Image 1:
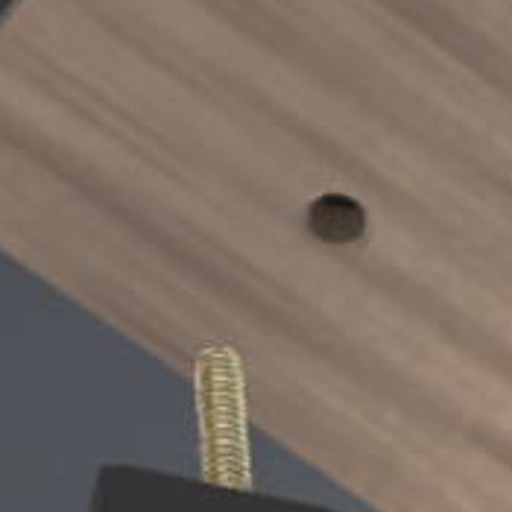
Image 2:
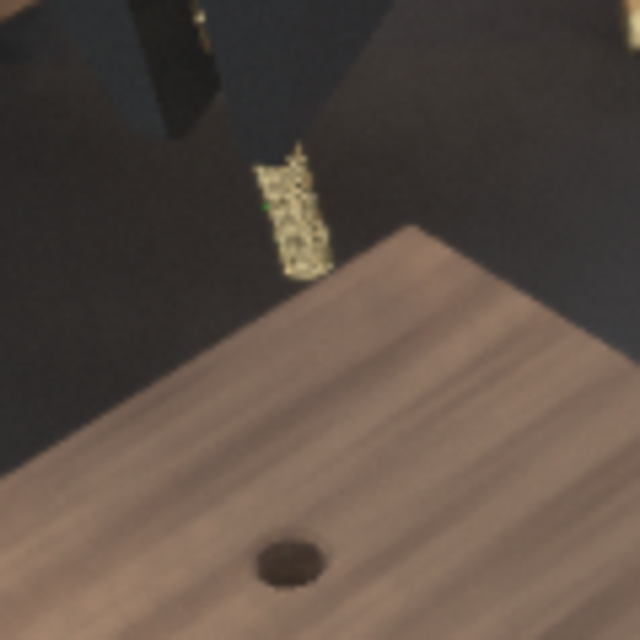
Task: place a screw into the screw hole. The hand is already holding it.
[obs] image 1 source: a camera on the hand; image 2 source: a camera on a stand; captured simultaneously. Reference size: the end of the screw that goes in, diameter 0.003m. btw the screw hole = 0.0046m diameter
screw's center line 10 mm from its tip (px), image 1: (226, 475)
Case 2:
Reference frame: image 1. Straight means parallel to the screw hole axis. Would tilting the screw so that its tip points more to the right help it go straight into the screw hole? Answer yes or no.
yes
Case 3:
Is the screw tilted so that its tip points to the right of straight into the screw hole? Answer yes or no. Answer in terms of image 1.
no
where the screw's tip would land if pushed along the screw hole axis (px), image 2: (335, 493)
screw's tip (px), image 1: (217, 361)
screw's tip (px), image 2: (309, 264)
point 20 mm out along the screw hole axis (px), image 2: (258, 317)
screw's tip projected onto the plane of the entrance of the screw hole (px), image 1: (252, 196)
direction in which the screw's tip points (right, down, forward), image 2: [0.04, 0.56, 0.83]
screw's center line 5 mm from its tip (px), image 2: (293, 210)
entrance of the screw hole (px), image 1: (335, 223)
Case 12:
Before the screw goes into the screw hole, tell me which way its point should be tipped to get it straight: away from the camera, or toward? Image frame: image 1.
Away
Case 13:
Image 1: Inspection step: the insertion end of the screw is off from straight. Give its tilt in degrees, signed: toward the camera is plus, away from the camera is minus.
2°
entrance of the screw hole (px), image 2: (289, 557)
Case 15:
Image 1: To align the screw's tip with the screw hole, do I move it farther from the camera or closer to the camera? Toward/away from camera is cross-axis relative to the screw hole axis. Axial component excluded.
farther
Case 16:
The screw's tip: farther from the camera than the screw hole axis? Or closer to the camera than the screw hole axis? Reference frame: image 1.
closer
